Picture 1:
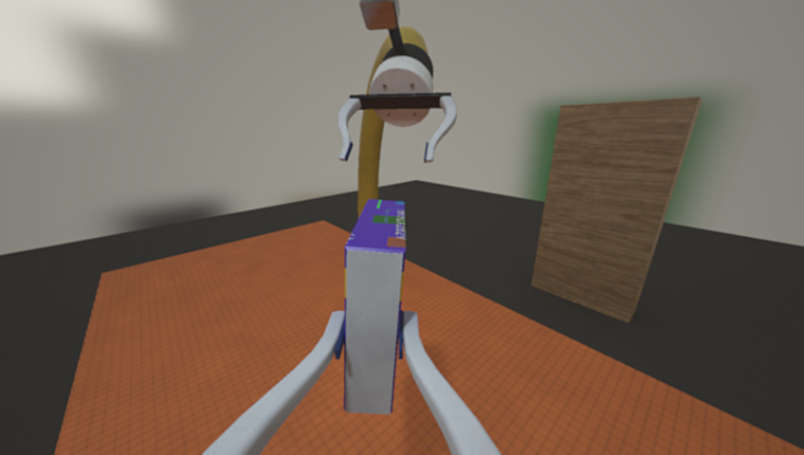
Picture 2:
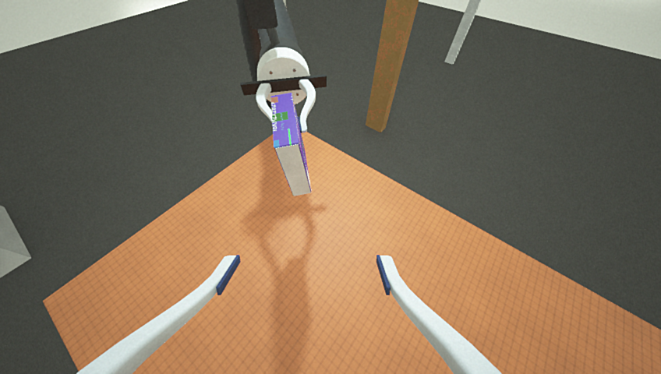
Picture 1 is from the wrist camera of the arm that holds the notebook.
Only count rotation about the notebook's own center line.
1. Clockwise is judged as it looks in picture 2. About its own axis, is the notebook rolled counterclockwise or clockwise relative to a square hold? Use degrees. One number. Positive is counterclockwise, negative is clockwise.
4.1

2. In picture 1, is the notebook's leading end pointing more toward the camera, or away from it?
away

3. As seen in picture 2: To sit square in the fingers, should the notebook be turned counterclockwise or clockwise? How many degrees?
clockwise, 4.1°

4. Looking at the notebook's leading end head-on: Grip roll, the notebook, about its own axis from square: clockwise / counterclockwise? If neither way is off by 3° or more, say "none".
counterclockwise
